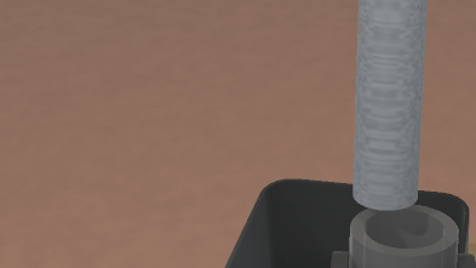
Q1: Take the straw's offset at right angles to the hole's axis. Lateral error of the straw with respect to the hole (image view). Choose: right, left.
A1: Left
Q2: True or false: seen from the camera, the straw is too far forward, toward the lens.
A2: False
